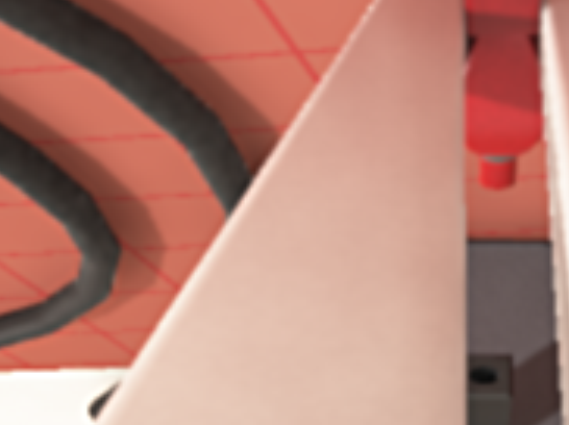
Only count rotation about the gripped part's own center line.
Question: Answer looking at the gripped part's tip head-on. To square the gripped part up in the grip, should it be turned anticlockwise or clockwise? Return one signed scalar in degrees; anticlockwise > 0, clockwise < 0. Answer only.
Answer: 0

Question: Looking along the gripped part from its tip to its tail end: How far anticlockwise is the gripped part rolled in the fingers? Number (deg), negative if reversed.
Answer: 0
